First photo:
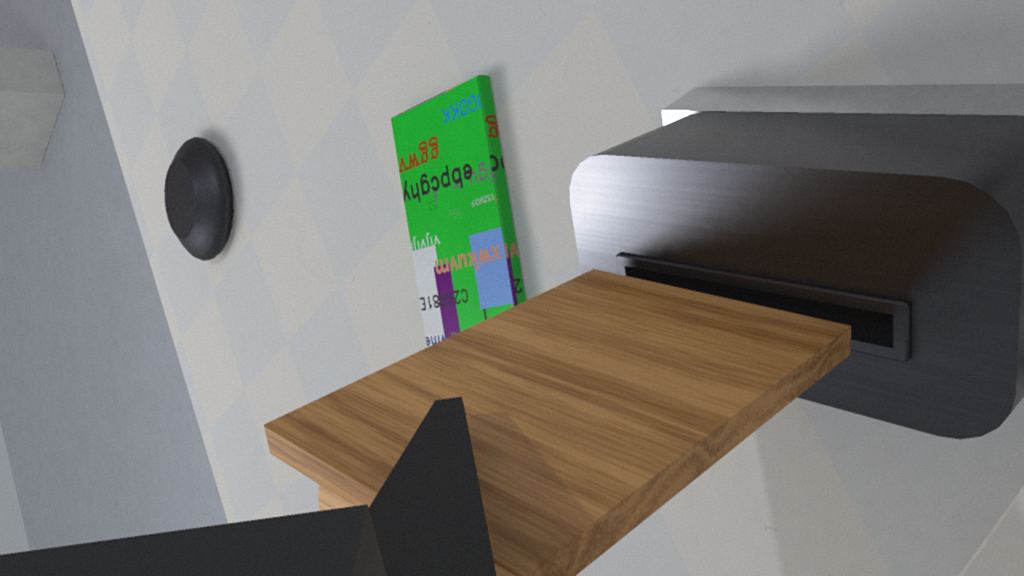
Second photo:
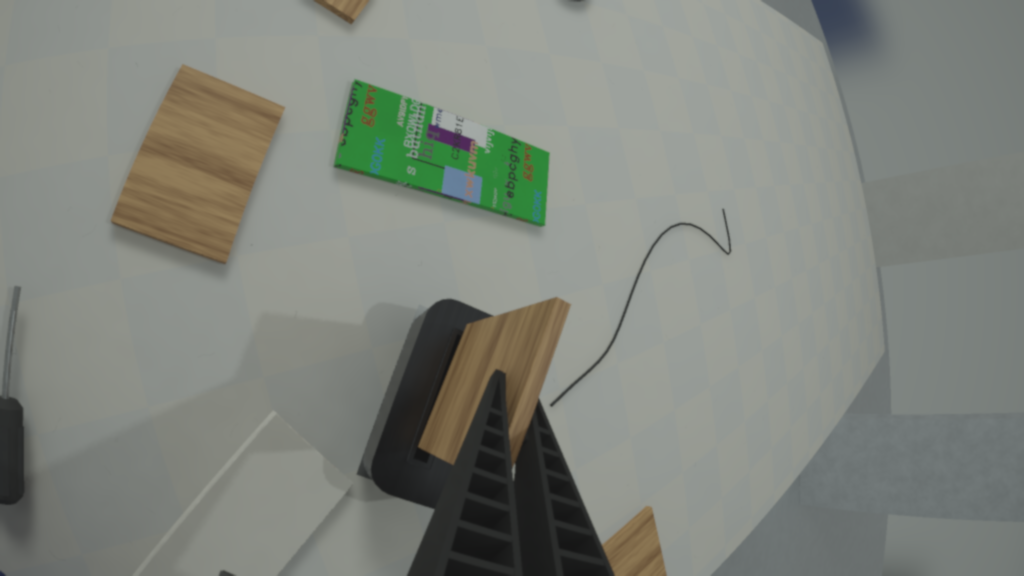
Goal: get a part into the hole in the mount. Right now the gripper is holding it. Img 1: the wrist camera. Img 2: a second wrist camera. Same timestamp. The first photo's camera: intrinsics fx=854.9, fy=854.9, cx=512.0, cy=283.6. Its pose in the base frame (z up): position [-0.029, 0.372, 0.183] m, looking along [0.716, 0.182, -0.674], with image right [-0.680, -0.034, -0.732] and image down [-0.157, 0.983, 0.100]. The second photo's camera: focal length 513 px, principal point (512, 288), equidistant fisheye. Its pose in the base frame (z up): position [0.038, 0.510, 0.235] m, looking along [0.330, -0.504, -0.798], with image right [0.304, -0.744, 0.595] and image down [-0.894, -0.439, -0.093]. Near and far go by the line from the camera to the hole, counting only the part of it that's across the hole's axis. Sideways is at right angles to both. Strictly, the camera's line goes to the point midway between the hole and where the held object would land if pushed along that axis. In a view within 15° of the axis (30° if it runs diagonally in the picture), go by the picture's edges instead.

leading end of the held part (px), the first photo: (707, 306)
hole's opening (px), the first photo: (742, 302)
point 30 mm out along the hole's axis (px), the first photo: (645, 369)
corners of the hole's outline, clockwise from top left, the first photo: (624, 265), (893, 314), (893, 348), (627, 292)
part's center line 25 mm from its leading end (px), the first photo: (627, 354)
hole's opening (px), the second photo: (442, 398)
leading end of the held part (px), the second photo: (448, 387)
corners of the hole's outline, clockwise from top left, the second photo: (457, 334), (470, 339), (426, 463), (413, 458)
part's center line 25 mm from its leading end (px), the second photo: (467, 388)
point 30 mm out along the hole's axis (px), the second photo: (461, 397)
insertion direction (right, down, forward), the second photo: [-0.37, 0.21, 0.91]
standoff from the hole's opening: 4 mm
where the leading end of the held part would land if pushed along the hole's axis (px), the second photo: (445, 387)
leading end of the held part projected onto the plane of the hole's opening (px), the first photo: (720, 298)
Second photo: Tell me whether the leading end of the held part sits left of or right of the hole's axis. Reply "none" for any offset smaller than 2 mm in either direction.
none
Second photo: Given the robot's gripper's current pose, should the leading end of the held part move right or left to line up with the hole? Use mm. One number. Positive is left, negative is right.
2
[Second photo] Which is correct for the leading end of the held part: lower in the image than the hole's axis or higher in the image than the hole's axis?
higher
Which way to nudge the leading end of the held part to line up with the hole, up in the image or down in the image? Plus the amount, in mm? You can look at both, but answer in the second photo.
5 mm down
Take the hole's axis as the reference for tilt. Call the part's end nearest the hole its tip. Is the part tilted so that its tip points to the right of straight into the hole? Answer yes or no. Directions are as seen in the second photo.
no
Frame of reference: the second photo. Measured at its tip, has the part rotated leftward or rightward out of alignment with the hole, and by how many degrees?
Leftward, 3°
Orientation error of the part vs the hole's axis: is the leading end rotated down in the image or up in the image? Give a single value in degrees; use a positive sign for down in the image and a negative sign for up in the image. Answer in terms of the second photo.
-2
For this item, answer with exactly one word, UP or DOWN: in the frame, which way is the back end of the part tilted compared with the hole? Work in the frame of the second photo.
DOWN
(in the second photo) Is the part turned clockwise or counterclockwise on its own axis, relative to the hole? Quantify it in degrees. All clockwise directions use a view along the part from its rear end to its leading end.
2 deg clockwise
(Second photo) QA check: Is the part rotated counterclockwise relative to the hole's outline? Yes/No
No
